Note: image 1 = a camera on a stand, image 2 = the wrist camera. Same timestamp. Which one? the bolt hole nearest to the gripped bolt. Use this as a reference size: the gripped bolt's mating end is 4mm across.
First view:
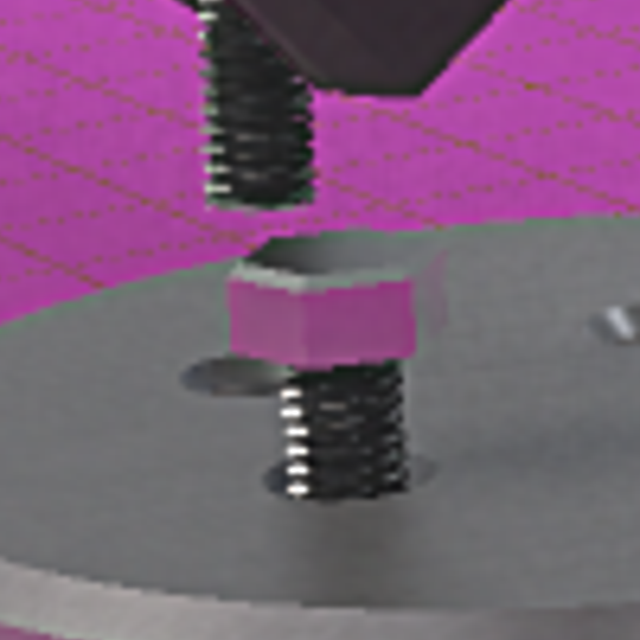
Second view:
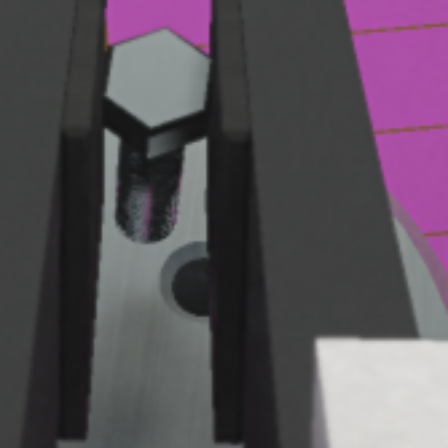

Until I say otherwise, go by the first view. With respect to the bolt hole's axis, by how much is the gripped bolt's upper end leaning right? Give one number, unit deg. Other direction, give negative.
2
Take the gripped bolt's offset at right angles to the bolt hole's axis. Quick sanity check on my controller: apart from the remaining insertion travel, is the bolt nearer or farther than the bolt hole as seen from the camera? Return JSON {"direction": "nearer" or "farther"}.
{"direction": "nearer"}
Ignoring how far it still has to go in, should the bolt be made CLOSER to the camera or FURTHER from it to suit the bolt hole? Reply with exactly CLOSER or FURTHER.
FURTHER
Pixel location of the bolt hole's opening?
[261, 373]
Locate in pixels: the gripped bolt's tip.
[260, 202]
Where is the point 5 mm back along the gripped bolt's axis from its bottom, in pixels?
[256, 55]
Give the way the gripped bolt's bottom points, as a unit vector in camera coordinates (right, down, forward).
[0.04, 0.97, 0.26]
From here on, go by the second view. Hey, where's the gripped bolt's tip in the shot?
[145, 216]
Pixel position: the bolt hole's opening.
[204, 281]
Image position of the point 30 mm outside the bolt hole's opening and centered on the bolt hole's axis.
[218, 29]
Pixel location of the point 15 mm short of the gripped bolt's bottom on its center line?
[156, 103]
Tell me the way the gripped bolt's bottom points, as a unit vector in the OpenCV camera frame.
[-0.04, 0.51, 0.86]
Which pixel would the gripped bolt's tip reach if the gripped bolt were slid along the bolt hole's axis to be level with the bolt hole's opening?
[145, 268]
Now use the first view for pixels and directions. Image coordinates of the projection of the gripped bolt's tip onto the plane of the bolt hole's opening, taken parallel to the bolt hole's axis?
[275, 402]
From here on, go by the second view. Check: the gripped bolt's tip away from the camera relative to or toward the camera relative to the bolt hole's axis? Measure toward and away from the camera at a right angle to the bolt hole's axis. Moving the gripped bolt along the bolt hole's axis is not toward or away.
away
